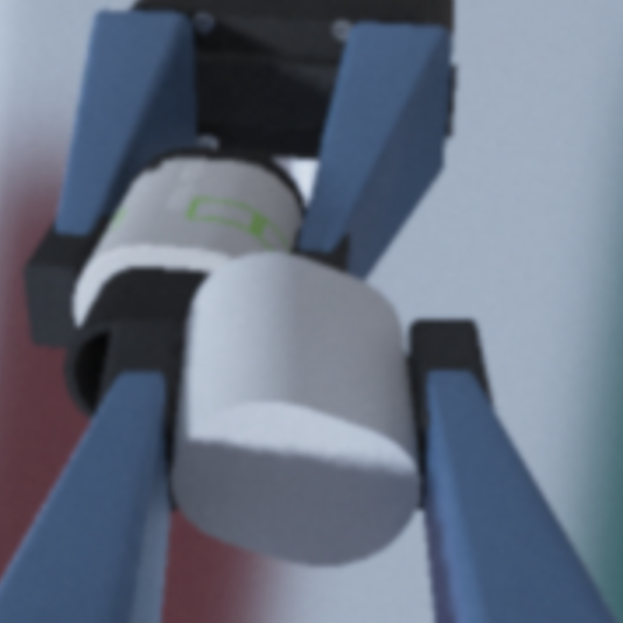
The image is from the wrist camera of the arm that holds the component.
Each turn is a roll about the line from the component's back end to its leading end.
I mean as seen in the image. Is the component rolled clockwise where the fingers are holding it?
yes
